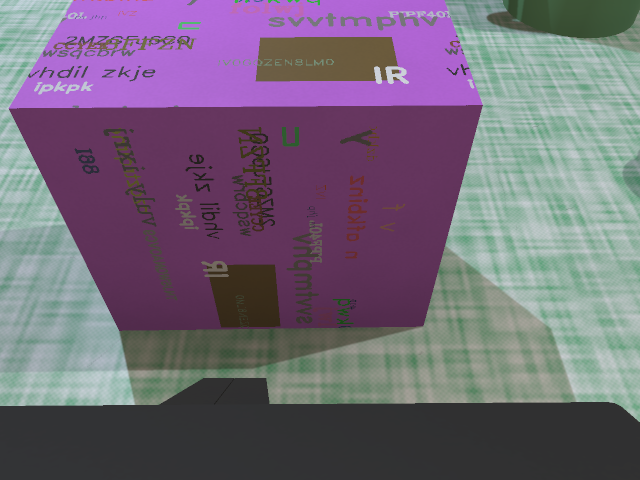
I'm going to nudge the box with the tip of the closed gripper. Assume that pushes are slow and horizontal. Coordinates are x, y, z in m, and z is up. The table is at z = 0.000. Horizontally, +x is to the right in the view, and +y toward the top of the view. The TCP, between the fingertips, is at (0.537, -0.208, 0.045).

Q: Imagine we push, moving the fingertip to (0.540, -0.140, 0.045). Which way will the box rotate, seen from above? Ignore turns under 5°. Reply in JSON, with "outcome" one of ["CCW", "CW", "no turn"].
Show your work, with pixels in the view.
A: The push goes from (235, 391) to (269, 181).
In the view, it goes mostly up.
The center of mass is at (266, 176).
The push's line passes through the center of mass.
Pushing up, through the center of mass, slides it with almost no turn.
Answer: {"outcome": "no turn"}
